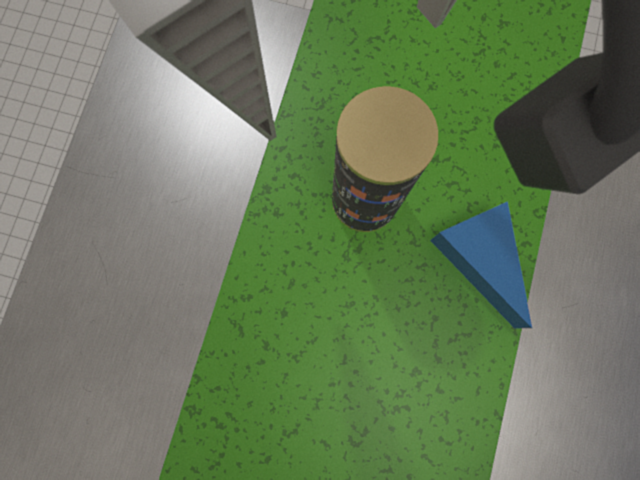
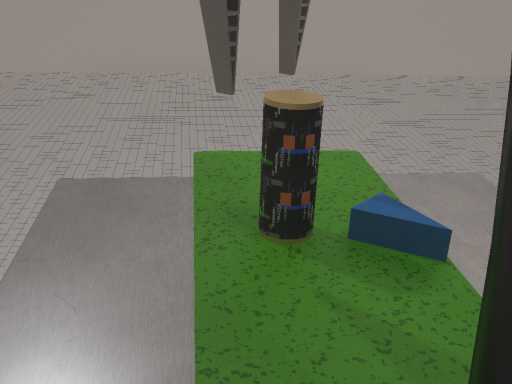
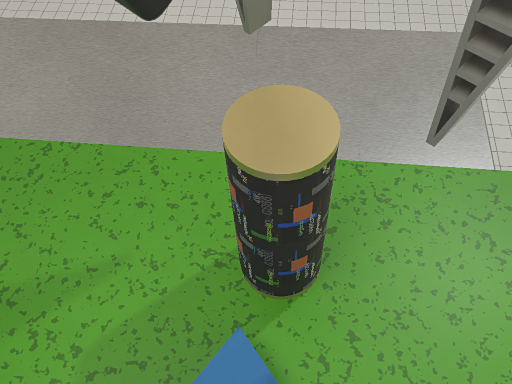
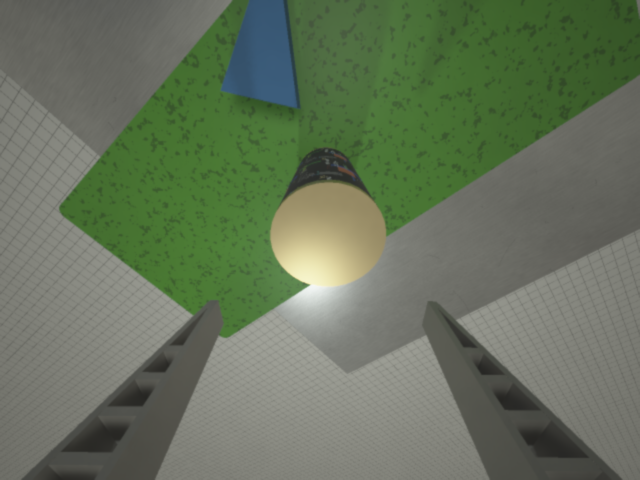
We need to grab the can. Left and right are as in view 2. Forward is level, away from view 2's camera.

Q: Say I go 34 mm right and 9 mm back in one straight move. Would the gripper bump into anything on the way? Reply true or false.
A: false
